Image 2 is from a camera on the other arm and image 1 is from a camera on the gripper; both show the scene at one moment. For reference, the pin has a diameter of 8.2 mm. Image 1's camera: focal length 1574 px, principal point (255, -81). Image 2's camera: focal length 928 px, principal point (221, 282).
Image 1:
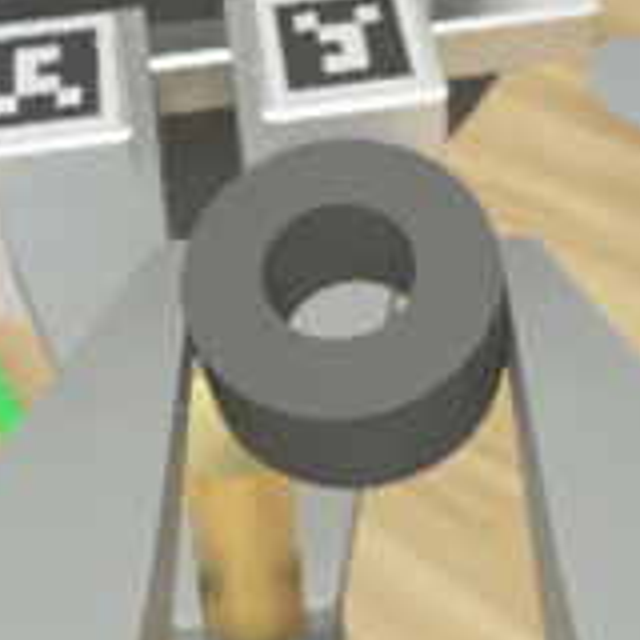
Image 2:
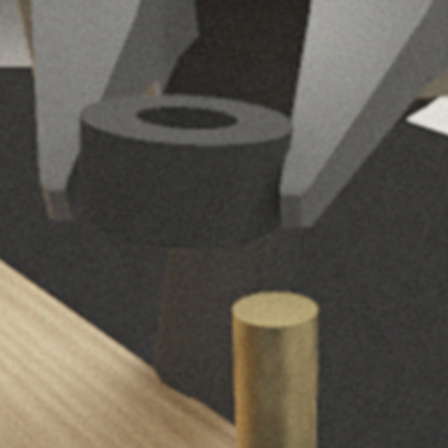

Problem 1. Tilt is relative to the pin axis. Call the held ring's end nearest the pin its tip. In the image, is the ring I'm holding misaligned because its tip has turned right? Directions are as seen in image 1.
Yes
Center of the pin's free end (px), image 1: (229, 422)
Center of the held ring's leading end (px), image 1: (354, 346)
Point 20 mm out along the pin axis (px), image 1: (206, 263)
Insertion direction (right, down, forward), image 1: [0.06, 0.70, 0.71]
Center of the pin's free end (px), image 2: (274, 308)
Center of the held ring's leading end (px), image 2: (182, 212)
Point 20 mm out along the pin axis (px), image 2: (273, 104)
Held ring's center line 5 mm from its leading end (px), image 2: (185, 161)
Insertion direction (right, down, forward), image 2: [0.03, 0.93, 0.37]
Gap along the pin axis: 10 mm
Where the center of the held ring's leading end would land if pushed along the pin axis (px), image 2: (186, 305)
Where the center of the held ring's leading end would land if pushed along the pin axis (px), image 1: (356, 417)

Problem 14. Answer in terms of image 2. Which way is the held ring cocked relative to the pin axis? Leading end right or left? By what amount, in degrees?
Left, 5°

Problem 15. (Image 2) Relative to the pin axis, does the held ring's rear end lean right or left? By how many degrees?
Right, 5°

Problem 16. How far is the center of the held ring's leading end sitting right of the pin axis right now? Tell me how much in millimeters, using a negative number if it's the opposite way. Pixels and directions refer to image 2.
-9

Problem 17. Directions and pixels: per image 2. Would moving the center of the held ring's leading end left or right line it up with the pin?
Right
